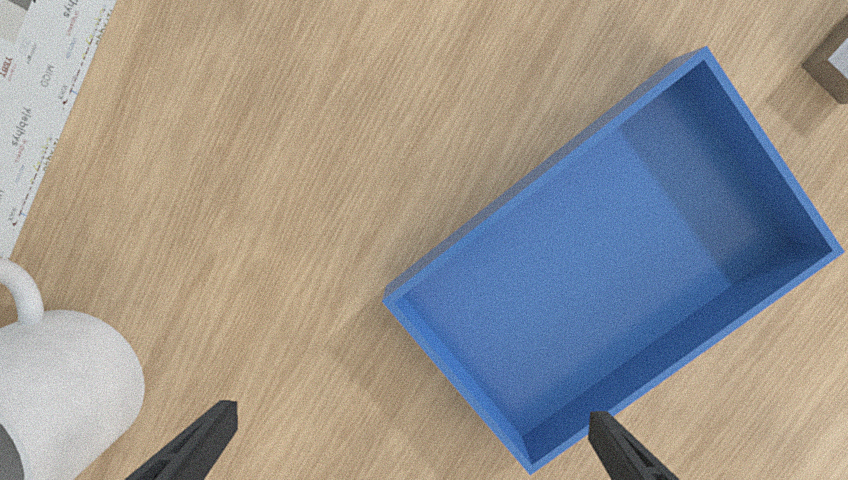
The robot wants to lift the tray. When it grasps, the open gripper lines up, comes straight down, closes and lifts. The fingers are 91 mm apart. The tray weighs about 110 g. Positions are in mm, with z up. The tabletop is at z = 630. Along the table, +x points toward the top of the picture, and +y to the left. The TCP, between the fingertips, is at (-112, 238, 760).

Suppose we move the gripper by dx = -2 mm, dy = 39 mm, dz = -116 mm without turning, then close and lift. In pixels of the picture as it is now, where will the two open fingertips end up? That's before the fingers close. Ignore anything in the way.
(246, 295) and (430, 301)

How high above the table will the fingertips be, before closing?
14 mm

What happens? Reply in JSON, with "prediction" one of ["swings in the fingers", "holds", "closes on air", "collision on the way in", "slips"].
{"prediction": "holds"}
